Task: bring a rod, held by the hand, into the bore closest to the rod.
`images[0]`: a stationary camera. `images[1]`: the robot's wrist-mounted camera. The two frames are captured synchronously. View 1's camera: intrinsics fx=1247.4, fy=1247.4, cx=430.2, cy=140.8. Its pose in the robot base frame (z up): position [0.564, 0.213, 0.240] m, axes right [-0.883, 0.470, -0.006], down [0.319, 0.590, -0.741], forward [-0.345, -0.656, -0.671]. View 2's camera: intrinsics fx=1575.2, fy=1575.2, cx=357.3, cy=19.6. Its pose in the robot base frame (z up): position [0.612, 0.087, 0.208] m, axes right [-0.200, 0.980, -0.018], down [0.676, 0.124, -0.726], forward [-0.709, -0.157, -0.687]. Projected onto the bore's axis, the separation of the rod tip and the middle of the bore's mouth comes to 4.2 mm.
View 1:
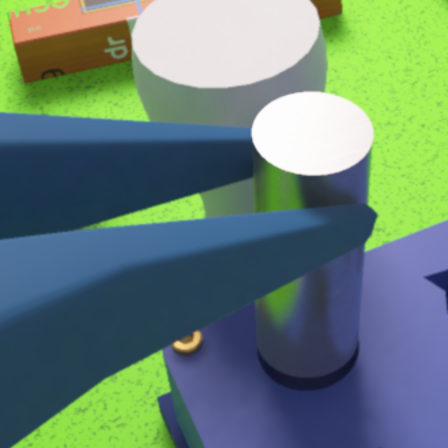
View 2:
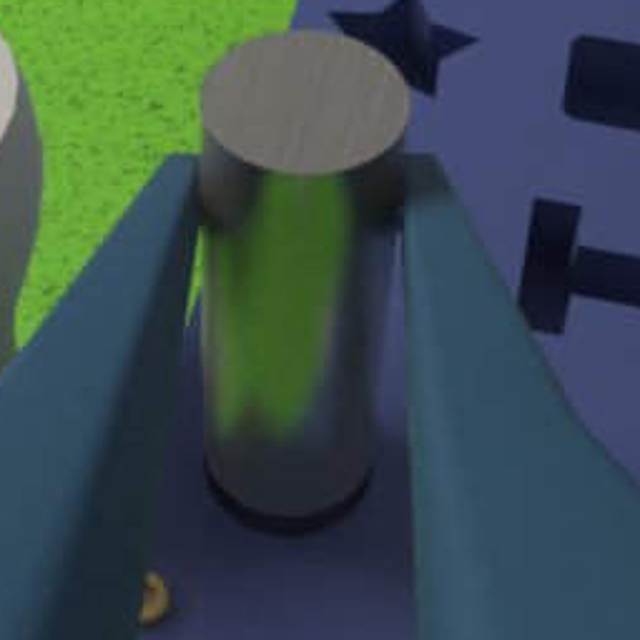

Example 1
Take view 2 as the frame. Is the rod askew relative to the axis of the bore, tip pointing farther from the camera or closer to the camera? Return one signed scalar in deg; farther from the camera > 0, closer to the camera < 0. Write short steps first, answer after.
If it were straight, the rod would be seen about 31° from end-on
It's seen about 35° from end-on
Its tail end leans 35 - 31 = 4° farther from the camera, so its tip points closer to the camera
=> -4
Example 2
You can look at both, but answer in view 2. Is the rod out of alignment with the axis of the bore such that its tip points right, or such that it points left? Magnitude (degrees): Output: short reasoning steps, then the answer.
Tip at (289, 440)
50 mm back along its center line: (302, 154)
If it were straight, that would be at (301, 180)
The difference has a component of 0.1 px right
At about 9.74 px/mm, that's 0.1 / 9.74 = 0.0 mm
Its tail end leans asin(0.0 / 50) = 0° that way
=> 0°
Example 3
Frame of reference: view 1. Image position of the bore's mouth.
(308, 347)
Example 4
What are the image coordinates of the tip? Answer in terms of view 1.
(307, 335)
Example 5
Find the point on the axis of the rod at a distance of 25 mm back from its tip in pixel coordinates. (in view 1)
(309, 255)
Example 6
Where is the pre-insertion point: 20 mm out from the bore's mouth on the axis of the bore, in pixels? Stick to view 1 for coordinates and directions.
(304, 289)
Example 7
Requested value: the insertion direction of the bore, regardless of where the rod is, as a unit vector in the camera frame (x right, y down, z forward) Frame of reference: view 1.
[-0.03, 0.70, 0.72]
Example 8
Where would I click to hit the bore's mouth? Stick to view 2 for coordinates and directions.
(289, 457)
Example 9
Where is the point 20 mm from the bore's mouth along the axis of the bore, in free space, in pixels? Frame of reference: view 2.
(293, 368)
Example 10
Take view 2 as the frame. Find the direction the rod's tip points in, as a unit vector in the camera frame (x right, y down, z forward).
[-0.05, 0.76, 0.64]
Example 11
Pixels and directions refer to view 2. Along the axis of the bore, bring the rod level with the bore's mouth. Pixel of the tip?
(288, 457)
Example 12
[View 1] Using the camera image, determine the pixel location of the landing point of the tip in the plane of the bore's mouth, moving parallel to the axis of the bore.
(308, 347)
